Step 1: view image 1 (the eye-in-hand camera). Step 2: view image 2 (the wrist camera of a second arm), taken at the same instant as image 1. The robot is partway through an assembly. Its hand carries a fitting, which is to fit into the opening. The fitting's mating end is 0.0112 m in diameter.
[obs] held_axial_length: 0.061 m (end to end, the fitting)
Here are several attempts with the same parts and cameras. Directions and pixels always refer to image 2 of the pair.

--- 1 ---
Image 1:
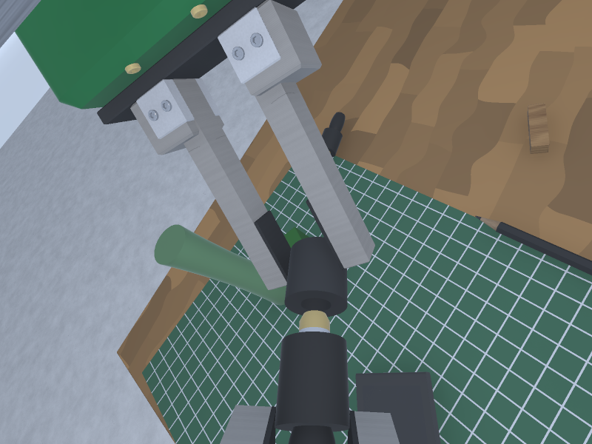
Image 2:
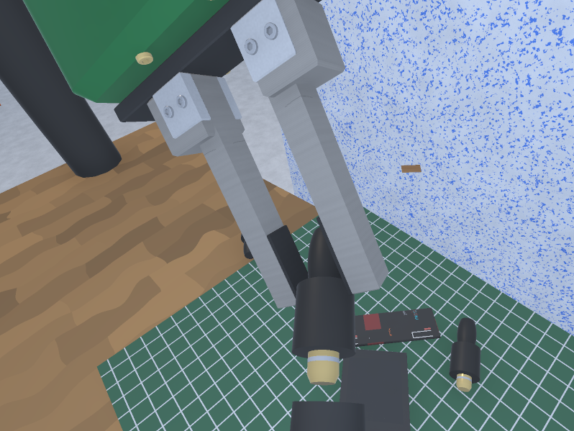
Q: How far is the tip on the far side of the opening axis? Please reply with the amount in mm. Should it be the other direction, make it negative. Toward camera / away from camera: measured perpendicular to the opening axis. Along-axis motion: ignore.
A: -3.7
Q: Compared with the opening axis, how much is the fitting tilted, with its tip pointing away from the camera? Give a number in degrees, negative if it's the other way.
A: -2
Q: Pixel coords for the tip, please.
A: [322, 383]
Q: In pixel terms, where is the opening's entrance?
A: [328, 403]

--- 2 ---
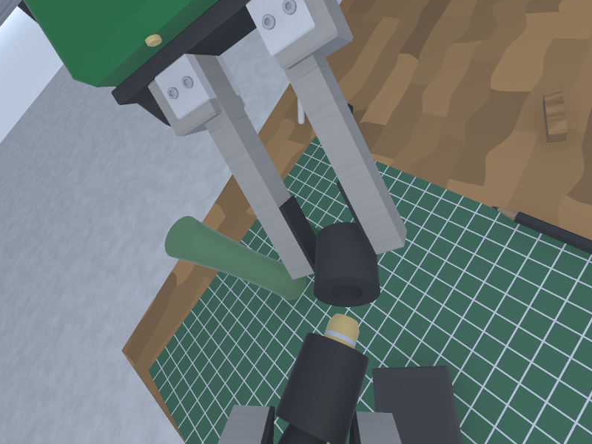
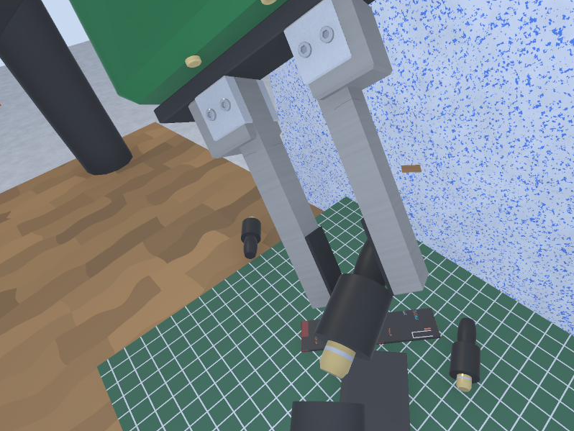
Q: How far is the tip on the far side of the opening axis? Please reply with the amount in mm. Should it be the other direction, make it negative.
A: +0.2
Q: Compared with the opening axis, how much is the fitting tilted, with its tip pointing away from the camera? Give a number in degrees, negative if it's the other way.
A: +4
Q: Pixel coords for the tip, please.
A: [330, 373]
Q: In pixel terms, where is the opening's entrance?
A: [328, 403]

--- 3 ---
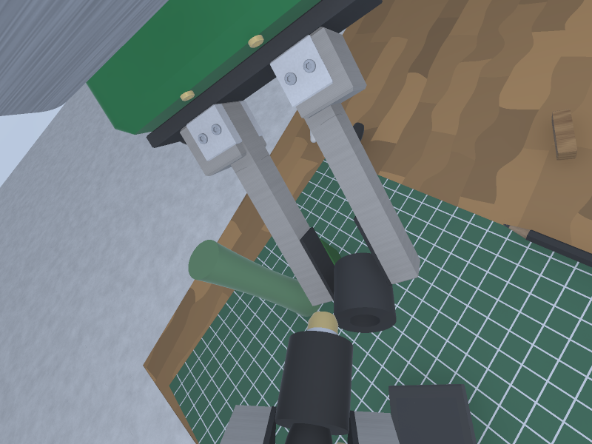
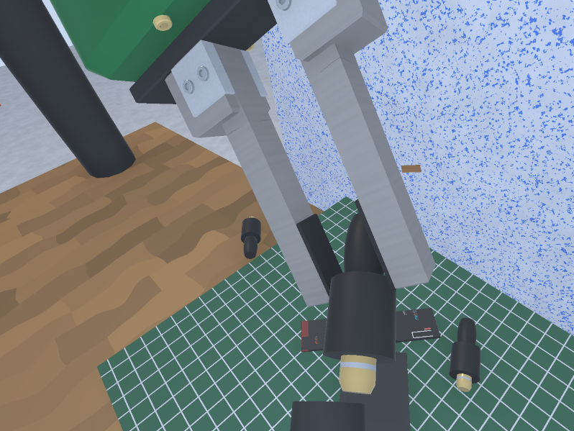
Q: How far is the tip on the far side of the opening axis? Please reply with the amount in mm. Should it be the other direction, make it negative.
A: -16.1
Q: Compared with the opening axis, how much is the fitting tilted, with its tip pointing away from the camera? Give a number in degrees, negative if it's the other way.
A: +2
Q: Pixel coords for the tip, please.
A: [356, 392]
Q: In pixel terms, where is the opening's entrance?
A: [328, 403]

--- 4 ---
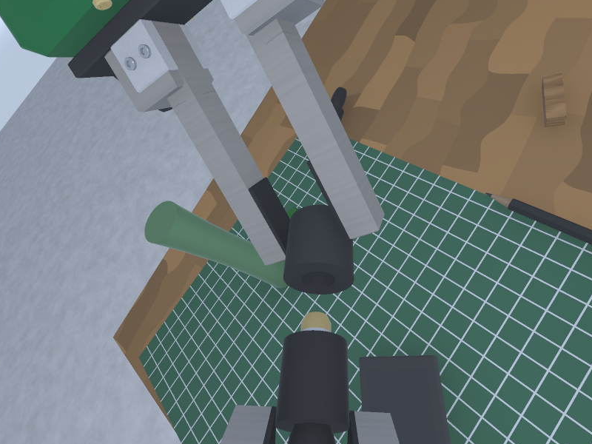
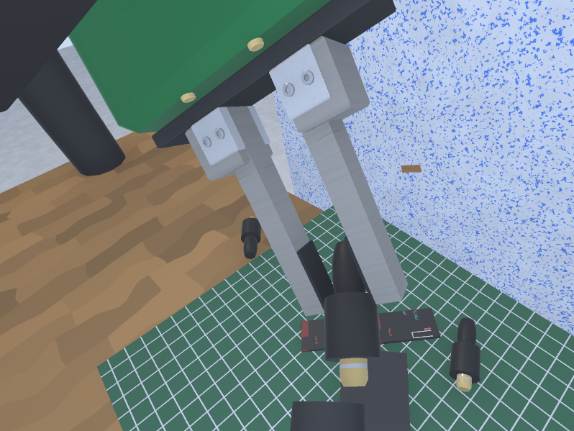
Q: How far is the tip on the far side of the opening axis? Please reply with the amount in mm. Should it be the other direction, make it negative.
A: +14.4
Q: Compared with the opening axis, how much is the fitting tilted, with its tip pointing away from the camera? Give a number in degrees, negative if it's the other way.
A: +4
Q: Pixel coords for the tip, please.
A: [354, 386]
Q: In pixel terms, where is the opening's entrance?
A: [328, 403]

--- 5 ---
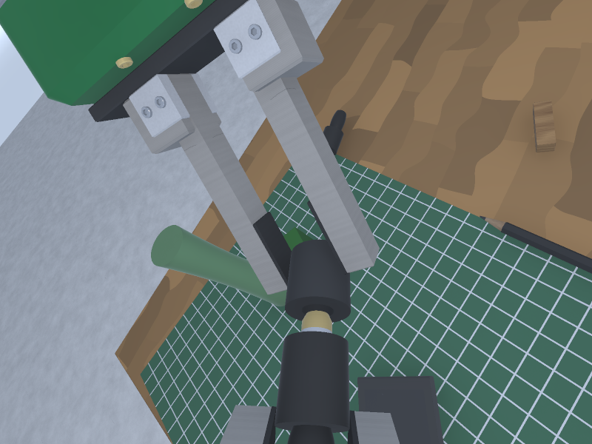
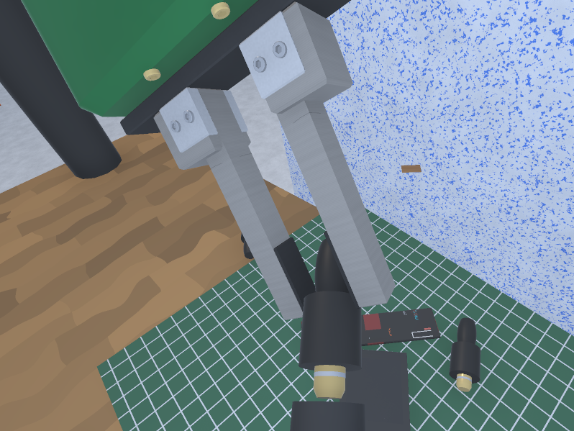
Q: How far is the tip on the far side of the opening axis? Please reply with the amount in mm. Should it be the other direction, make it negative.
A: 0.0
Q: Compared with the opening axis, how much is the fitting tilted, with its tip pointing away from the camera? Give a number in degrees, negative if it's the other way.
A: 0
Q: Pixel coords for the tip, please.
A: [328, 398]
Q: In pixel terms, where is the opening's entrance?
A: [328, 403]
